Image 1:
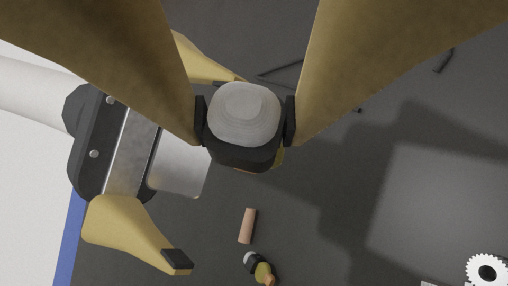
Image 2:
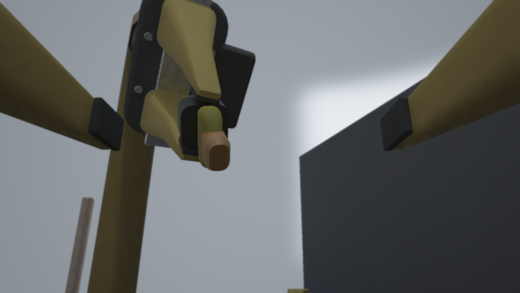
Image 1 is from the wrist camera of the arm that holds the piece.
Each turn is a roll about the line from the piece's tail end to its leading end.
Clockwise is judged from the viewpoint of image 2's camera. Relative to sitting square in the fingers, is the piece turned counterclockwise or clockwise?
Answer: Counterclockwise
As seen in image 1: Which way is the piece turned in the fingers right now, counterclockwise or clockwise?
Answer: Clockwise
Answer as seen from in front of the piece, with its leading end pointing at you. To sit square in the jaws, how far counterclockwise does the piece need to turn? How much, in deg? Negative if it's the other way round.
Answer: -14
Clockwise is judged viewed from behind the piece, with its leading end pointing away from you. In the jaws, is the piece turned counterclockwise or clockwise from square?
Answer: Clockwise
